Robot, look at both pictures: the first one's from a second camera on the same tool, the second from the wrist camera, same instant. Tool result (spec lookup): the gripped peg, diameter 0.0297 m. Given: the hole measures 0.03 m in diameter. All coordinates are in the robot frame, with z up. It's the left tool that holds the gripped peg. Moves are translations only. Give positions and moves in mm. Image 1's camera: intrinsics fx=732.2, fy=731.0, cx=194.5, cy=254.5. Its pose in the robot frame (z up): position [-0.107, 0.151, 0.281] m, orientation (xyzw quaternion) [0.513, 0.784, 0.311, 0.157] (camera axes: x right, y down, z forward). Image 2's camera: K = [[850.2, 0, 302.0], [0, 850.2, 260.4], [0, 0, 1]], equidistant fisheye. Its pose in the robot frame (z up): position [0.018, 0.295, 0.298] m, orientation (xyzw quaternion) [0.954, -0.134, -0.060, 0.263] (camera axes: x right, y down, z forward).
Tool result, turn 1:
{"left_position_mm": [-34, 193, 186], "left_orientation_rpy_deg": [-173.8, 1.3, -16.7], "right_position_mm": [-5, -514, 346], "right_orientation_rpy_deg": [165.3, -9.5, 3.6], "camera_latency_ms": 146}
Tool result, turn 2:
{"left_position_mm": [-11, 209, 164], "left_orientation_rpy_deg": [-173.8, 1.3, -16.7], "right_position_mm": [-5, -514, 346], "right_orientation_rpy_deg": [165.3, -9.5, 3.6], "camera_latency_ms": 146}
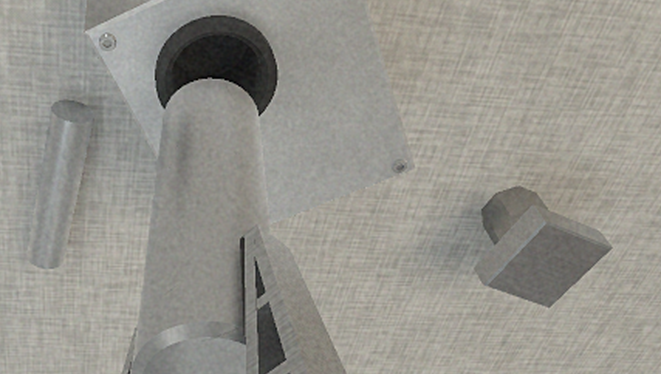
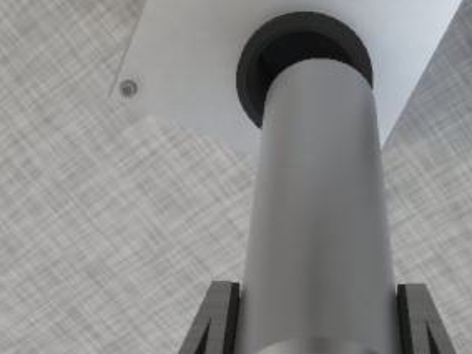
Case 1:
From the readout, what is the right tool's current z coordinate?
346 mm
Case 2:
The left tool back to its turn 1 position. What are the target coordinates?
[-34, 193, 186]
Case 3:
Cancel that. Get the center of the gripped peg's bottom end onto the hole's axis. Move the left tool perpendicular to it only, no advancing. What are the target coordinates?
[-16, 211, 164]
